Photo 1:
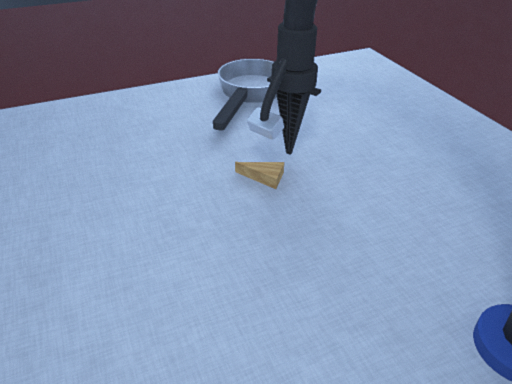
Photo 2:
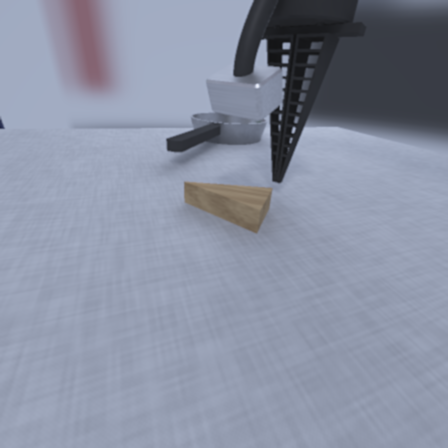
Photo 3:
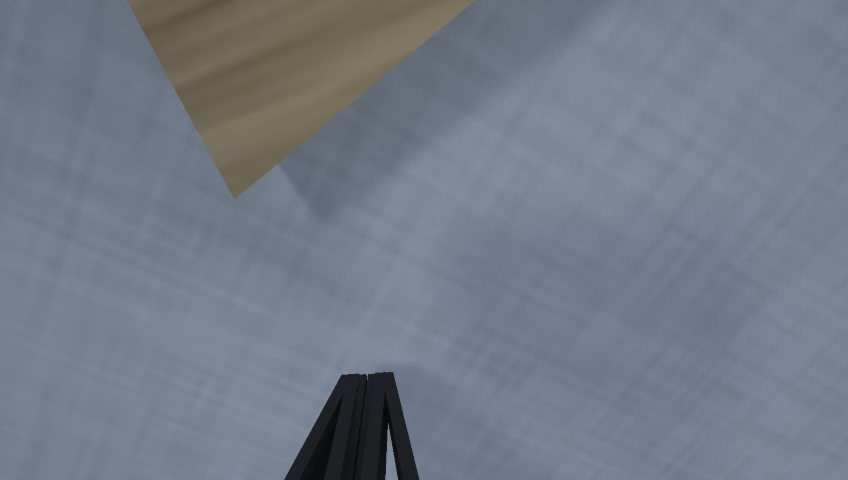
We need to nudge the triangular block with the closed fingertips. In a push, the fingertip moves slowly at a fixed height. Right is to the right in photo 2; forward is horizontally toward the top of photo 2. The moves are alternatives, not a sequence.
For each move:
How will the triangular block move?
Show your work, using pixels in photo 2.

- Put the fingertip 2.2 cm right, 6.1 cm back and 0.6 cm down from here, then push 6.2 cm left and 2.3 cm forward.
Center of mass: (236, 203)
Path: (316, 216) to (240, 200)
Looking along the push, its line passes 1.2 cm right of the center of mass.
Pushing on the right turns it counterclockwise.
Answer: It slides, and turns counterclockwise by about 30° (seen from above).

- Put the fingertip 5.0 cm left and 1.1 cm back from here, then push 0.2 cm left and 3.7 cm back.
Center of mass: (236, 203)
Path: (228, 183) to (226, 199)
Looking along the push, its line passes 0.8 cm right of the center of mass.
Pushing on the right turns it counterclockwise.
Answer: It slides, and turns counterclockwise by about 25° (seen from above).
